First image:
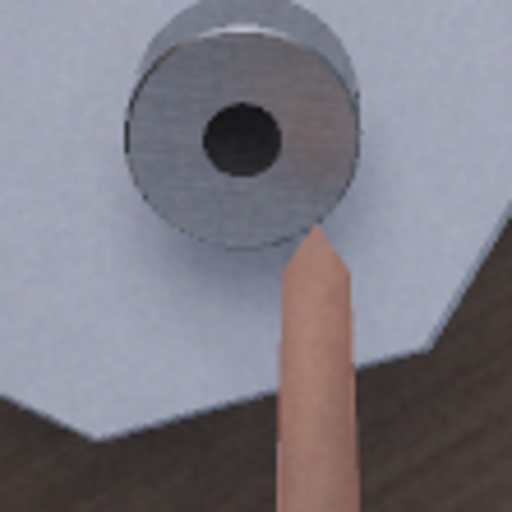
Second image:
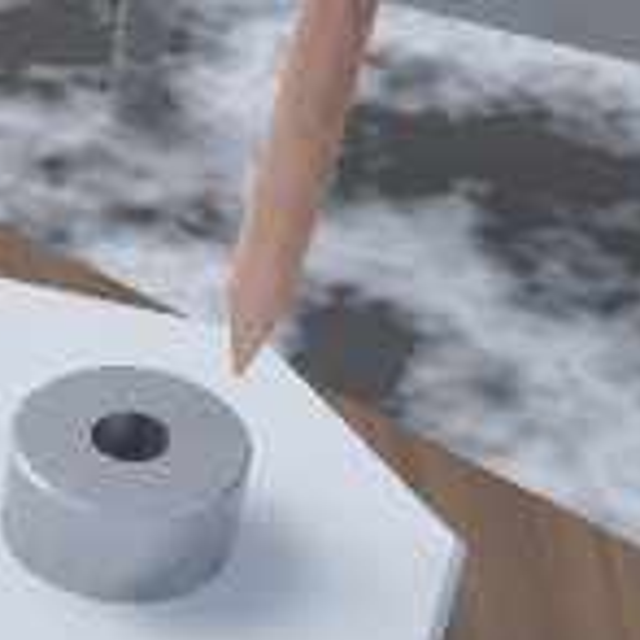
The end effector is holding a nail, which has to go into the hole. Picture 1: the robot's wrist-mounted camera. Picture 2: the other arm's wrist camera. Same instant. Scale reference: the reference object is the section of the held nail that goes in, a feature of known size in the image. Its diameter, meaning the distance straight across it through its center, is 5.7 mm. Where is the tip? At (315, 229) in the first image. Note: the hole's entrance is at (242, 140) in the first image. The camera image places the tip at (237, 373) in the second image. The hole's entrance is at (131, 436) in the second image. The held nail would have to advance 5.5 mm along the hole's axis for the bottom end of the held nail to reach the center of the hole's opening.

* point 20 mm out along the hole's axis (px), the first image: (234, 238)
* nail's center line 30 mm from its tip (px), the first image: (317, 438)
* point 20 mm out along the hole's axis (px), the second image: (162, 235)
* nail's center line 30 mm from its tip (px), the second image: (325, 58)
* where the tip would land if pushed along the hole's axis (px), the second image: (228, 425)
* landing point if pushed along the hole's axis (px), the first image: (315, 203)
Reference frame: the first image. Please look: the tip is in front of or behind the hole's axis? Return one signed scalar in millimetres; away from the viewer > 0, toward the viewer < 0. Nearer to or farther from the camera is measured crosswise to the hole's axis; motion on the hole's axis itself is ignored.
5.7
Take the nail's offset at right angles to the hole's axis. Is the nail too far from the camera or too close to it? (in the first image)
Too far from the camera, by 5.7 mm.
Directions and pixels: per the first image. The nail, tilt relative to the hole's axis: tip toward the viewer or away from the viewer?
toward
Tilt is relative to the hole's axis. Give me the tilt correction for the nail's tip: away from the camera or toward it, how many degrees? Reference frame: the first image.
Away from the camera, 4°
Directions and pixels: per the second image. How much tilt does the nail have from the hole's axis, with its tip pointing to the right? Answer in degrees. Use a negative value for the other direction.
-4
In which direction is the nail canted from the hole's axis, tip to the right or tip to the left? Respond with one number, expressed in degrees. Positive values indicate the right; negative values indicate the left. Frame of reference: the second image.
-4
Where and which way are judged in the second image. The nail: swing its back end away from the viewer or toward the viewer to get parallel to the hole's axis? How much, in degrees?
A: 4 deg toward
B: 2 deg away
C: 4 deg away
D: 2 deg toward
B
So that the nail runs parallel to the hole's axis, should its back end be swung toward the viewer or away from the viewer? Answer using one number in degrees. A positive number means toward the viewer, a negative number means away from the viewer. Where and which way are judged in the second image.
-2
